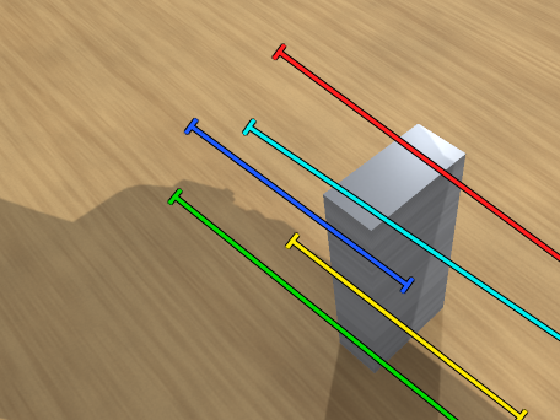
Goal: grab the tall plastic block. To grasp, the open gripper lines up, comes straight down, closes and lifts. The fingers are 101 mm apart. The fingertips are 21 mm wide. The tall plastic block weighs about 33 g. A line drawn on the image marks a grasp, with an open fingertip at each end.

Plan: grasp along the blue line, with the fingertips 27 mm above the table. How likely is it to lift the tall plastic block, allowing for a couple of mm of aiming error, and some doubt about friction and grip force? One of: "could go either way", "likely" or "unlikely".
unlikely
